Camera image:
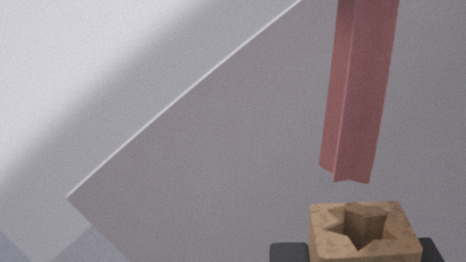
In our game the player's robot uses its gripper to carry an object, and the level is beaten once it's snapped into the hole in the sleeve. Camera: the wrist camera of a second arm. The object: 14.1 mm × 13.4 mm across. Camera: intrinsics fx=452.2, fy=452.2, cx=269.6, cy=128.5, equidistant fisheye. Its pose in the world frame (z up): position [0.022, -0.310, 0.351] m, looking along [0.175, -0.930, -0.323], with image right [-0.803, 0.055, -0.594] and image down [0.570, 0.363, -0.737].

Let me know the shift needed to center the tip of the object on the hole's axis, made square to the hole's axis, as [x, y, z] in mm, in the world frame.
[-1.6, 11.8, -1.3]
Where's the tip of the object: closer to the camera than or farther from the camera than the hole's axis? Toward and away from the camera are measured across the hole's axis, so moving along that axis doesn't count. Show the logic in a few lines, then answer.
Tip at [347, 173], hole at [363, 227]
Gap along the axis ≈ 8.3 mm
Pushed straight in, it lands at [344, 202]
Its miss has a component of 23.3 px farther from the camera
Scale that way ≈ 2.16 px/mm
Offset = 23.3 / 2.16 = 10.8 mm
=> farther
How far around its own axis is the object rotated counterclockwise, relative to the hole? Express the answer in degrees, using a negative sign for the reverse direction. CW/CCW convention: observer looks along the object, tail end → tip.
-19
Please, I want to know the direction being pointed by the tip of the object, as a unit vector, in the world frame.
[0.65, -0.03, -0.76]
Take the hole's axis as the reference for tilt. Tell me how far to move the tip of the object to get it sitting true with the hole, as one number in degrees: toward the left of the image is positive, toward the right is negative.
-5°
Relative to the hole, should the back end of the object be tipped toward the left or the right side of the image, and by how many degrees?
Toward the left side, 5 degrees
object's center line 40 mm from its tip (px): [370, 12]
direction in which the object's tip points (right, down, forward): [-0.07, 0.92, 0.38]
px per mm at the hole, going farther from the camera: 2.3
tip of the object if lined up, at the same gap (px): [366, 196]
